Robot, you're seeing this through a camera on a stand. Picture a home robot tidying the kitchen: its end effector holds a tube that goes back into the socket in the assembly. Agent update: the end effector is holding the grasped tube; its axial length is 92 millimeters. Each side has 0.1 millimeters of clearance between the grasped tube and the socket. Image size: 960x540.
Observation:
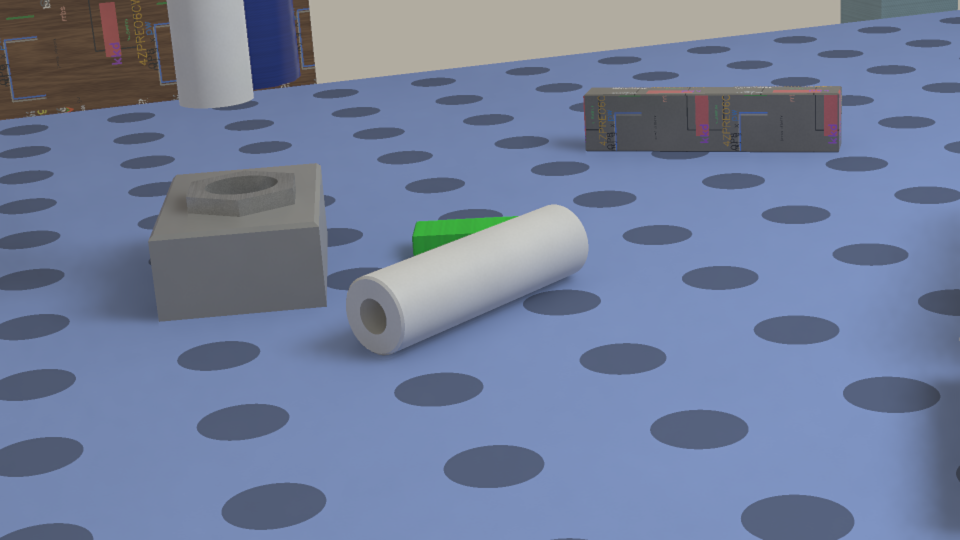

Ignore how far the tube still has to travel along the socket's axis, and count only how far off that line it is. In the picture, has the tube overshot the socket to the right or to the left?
It has overshot to the left.
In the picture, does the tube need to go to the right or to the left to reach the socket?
It needs to go to the right.
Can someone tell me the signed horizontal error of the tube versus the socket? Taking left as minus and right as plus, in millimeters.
-5.1 mm
